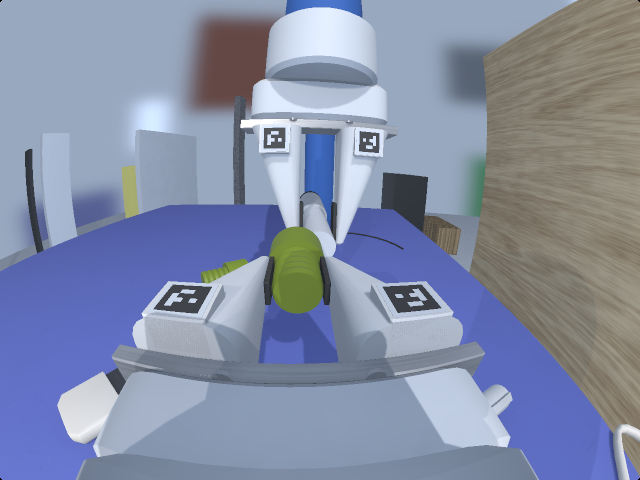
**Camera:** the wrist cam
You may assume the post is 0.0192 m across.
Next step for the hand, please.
Shift the grasped piece 13.8 mm to the right. Then push it straight on.
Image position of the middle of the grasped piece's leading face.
(296, 250)
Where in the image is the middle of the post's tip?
(319, 247)
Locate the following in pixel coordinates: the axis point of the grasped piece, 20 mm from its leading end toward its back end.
(296, 266)
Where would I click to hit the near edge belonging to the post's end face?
(318, 231)
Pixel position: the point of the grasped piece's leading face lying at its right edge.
(321, 247)
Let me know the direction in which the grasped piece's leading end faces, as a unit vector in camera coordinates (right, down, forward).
[-0.10, -0.36, 0.93]
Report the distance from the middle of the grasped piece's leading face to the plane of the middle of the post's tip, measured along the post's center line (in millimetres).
1.0
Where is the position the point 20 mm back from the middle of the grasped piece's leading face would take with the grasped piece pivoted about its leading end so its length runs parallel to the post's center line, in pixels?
(296, 266)
